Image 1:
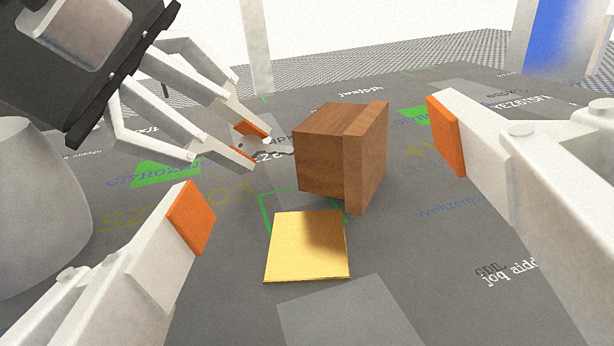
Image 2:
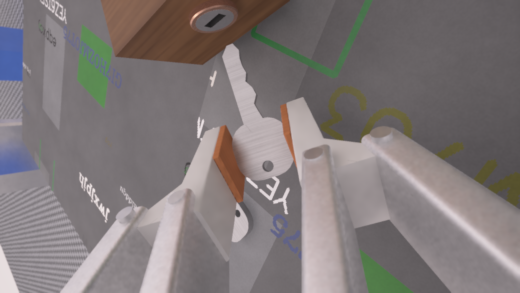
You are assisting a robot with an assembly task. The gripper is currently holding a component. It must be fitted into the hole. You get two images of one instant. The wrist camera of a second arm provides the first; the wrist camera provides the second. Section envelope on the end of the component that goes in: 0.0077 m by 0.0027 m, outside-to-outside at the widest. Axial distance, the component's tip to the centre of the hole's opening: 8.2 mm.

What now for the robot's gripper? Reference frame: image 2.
Roll the component 30° anticlockwise, as seen from its tail end. Move the component 2.8 mm to the left and 4.5 mm nearer to the camera. Then slide it straight in.
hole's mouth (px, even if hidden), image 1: (303, 147)
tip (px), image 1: (294, 152)
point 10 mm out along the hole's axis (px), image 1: (290, 145)
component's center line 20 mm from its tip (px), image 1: (269, 149)
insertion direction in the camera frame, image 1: [0.90, 0.15, -0.42]
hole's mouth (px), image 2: (214, 20)
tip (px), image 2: (230, 45)
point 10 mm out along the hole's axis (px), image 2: (222, 47)
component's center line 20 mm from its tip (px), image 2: (247, 98)
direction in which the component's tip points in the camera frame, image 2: [-0.30, -0.95, 0.05]
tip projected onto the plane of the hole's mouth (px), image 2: (224, 24)
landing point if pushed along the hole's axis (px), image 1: (304, 153)
